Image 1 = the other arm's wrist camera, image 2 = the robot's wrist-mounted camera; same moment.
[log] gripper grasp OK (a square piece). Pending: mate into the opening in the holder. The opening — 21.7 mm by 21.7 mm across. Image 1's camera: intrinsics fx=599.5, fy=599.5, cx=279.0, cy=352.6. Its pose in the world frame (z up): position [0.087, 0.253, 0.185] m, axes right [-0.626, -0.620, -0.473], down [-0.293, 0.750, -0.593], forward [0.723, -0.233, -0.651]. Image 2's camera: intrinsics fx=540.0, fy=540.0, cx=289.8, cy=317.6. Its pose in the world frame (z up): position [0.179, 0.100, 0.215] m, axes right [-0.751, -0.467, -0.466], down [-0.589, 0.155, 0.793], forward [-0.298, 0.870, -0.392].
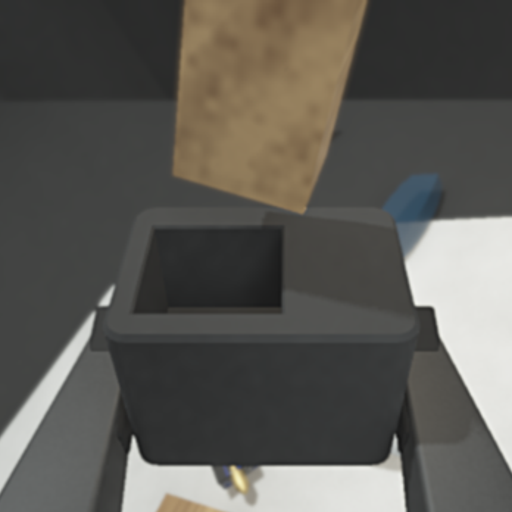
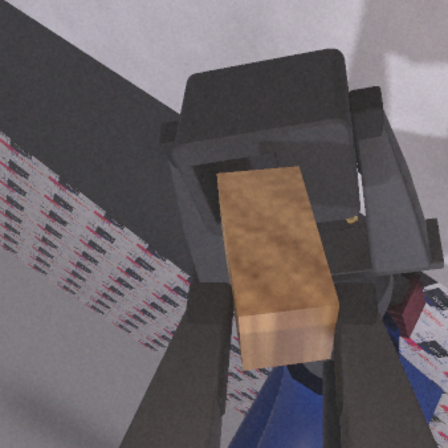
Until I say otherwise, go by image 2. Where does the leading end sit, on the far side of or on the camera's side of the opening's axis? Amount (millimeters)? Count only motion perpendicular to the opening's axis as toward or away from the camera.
9.5 mm to the camera's side
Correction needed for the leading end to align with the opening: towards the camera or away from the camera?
away
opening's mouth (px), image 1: [213, 265]
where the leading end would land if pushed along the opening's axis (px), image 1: [257, 236]
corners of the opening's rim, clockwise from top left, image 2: [192, 166], [274, 153], [290, 214], [217, 224]
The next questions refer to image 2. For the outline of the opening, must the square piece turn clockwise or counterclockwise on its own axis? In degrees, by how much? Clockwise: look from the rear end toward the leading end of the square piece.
13° counterclockwise
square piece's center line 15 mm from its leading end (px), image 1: [273, 61]
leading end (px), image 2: [259, 201]
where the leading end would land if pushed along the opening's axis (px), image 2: [261, 165]
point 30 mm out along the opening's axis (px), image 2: [236, 279]
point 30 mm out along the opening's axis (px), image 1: [193, 66]
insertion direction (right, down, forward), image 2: [0.01, -0.83, 0.56]
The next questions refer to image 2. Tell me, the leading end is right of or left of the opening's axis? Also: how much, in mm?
4.0 mm right
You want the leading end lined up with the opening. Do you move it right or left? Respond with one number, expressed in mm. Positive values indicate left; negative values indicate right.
4.0
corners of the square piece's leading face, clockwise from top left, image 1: [213, 121], [326, 154], [303, 214], [172, 175]
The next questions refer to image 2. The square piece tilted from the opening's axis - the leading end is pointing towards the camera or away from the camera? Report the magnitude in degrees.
3° away
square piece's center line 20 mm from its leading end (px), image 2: [271, 262]
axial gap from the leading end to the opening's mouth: 13.0 mm
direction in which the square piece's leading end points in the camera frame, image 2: [-0.18, -0.79, 0.58]
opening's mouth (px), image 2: [243, 191]
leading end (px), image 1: [255, 164]
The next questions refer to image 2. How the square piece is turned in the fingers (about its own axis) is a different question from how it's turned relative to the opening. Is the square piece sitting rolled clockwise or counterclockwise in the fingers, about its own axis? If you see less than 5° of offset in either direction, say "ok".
ok
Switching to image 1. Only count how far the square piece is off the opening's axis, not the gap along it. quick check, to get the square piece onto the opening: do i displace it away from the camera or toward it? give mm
toward the camera, 7.2 mm
